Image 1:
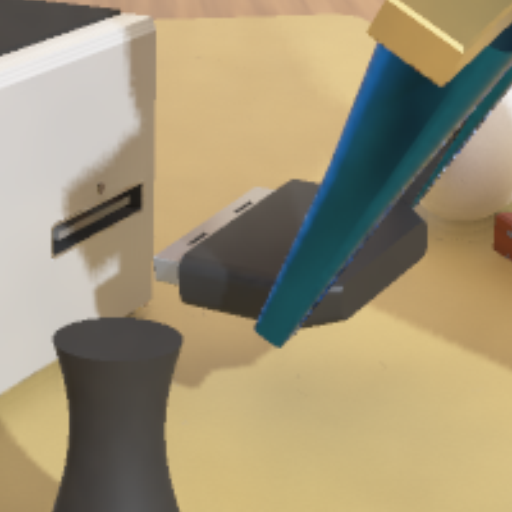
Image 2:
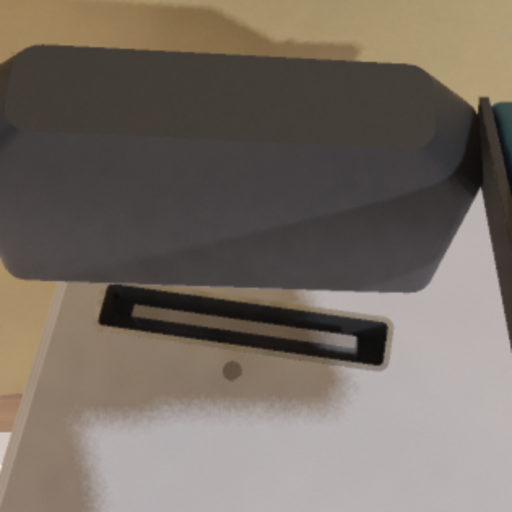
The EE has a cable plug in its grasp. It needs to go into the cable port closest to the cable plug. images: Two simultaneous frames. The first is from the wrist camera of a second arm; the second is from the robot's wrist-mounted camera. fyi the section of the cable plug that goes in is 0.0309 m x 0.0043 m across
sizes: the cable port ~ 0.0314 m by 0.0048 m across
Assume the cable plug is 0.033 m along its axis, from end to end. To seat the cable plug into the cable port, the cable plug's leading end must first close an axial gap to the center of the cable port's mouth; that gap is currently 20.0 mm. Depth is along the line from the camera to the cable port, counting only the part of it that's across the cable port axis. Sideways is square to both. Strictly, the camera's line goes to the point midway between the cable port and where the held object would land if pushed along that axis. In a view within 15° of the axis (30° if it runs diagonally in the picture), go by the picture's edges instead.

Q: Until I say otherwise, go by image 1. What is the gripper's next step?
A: Tilt the cable plug's back end 2.3° toward the top of the picture and 7.1° away from the viewer, pivoting on its leading end. Roll it 8.8° clockwise, as seen from its back end. Shift the cable plug 0.6 mm toward the bottom of the picture and 0.8 mm away from the viewer. Then guide it straight in.
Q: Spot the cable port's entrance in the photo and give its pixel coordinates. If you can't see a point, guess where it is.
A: (99, 218)
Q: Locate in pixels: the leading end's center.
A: (206, 231)
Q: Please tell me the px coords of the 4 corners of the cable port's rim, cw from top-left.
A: (52, 227), (142, 182), (142, 209), (52, 256)
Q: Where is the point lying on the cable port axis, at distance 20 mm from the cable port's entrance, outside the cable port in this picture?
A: (208, 235)
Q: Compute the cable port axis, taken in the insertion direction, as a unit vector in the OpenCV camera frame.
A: [-0.91, -0.16, 0.39]
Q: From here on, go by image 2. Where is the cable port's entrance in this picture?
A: (242, 323)
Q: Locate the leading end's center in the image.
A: (223, 265)
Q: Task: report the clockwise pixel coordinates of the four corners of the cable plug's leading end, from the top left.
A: (54, 237), (389, 249), (390, 294), (48, 282)
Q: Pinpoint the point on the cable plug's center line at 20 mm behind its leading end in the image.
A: (224, 177)
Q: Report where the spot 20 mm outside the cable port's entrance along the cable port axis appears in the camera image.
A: (218, 256)
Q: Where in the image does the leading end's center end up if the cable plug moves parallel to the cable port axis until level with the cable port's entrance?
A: (246, 331)
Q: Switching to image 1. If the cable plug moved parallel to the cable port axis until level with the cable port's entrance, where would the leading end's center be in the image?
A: (97, 214)
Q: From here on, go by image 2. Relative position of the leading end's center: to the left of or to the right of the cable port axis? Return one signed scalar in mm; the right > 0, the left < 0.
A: 0.1
